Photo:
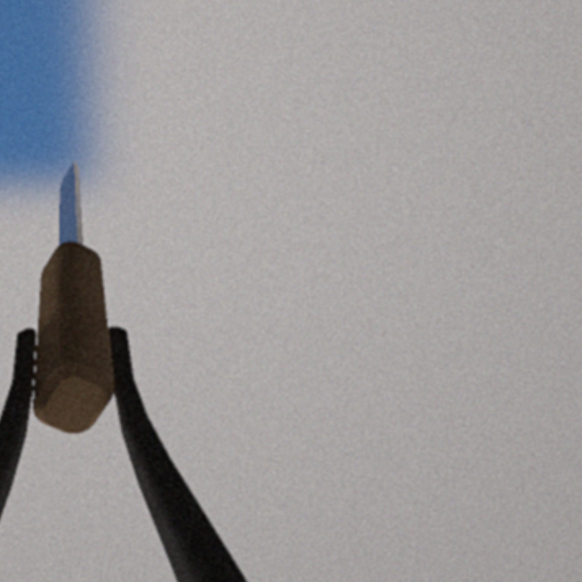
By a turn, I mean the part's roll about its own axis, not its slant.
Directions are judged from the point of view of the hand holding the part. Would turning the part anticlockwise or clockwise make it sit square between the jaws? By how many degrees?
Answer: Anticlockwise, 30°
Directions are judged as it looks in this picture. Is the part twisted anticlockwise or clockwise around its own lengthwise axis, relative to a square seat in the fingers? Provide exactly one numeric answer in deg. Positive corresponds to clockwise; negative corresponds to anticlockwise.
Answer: +30
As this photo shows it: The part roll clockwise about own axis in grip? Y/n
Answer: Yes
